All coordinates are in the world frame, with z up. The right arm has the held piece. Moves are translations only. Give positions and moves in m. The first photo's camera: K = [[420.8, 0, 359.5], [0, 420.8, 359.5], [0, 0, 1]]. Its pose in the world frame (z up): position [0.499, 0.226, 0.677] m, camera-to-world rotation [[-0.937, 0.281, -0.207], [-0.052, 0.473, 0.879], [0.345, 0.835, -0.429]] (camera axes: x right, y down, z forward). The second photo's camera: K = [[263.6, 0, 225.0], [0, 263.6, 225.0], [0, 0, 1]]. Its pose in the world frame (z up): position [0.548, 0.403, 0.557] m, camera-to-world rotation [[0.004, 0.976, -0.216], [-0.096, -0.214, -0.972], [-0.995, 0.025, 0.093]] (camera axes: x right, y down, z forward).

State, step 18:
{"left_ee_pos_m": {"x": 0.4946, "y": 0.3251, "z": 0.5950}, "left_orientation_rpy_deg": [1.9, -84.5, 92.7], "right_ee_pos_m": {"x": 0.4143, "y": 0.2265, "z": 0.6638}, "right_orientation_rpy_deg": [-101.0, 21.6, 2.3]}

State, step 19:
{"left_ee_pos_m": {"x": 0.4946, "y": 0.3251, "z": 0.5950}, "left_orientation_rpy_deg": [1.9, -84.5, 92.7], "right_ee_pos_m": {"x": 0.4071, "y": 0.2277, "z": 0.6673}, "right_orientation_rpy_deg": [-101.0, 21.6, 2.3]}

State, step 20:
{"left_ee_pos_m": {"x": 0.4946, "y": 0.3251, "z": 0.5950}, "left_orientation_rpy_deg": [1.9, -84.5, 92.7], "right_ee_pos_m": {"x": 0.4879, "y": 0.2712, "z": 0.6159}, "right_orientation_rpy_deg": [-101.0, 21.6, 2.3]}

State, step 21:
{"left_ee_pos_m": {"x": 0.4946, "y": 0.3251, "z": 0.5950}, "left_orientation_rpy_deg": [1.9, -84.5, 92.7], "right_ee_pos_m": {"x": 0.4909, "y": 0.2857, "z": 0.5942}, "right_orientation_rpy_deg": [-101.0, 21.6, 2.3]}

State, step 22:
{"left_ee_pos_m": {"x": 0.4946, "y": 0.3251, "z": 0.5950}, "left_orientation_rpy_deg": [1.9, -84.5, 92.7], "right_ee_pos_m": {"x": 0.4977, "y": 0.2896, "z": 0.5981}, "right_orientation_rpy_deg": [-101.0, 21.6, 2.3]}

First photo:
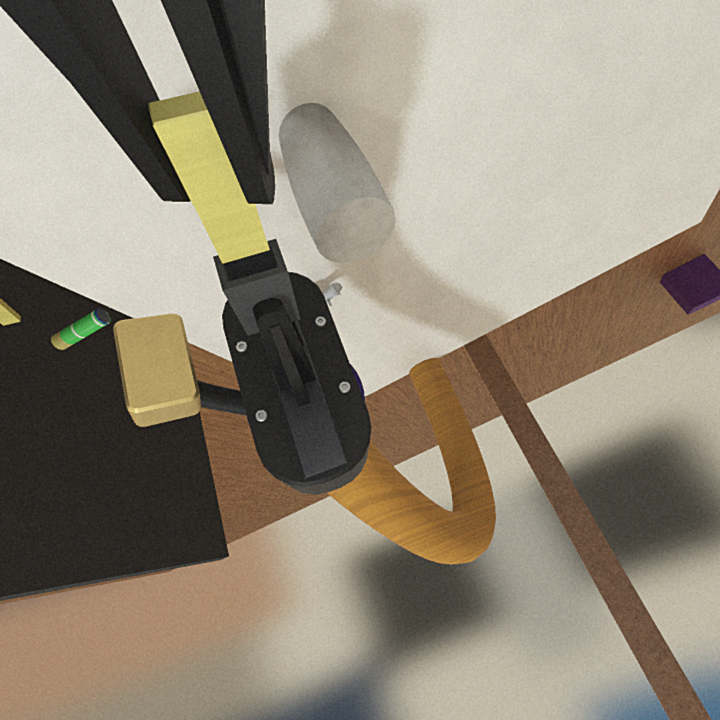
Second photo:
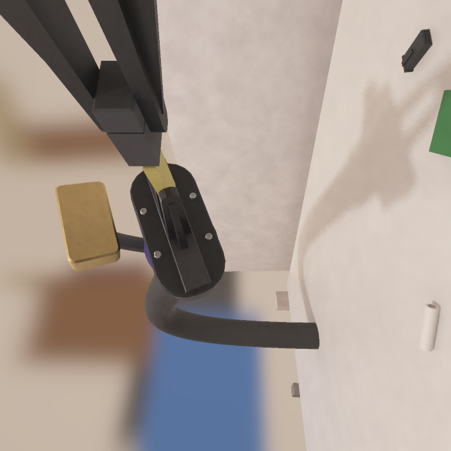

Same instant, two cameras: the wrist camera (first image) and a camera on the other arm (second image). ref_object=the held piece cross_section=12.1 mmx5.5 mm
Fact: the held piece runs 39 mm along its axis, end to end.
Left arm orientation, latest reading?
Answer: [1.9, -84.5, 92.7]

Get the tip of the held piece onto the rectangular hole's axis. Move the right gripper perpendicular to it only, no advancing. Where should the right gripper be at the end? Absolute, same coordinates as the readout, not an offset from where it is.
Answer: {"x": 0.4977, "y": 0.2896, "z": 0.5977}

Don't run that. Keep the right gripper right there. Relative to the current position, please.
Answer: {"x": 0.0000, "y": 0.0000, "z": 0.0000}
